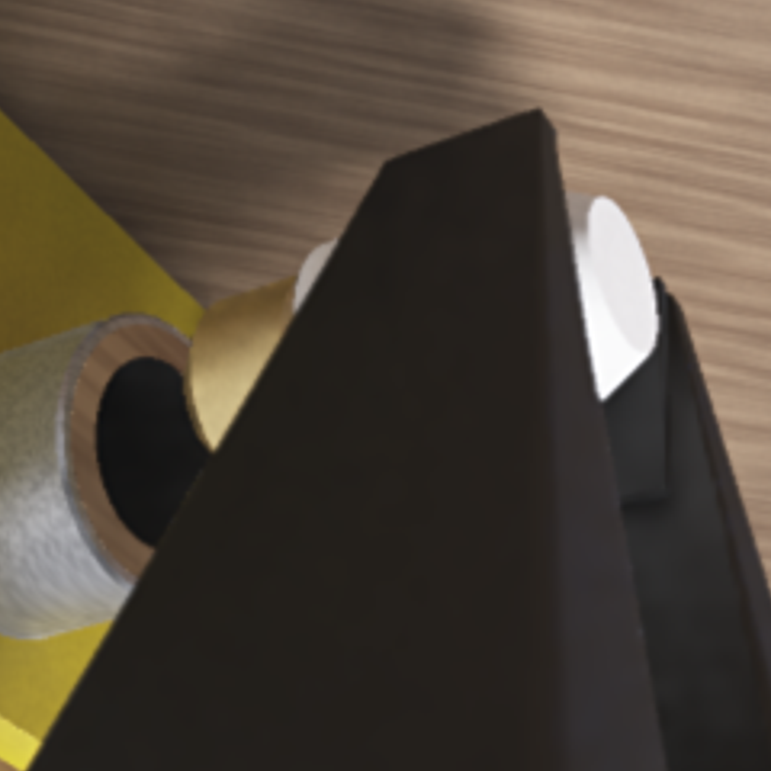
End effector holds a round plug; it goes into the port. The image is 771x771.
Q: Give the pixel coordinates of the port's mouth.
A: (160, 452)
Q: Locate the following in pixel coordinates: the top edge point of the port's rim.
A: (137, 357)
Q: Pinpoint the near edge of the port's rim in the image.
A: (98, 472)
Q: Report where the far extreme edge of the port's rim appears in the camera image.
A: (214, 434)
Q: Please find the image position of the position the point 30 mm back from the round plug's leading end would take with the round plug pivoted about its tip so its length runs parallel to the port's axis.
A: (523, 305)
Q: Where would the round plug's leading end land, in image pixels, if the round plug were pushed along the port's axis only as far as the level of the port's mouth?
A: (157, 417)
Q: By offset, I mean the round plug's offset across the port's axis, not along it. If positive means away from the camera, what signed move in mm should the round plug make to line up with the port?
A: -0.8 mm
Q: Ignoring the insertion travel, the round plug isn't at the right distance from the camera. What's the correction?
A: Bring it closer to the camera.
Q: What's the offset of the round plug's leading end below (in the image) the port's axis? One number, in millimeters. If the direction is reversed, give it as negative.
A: -3.0
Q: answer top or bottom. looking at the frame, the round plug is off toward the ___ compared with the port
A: top
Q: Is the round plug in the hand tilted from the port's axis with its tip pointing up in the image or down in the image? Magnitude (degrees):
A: 0 degrees
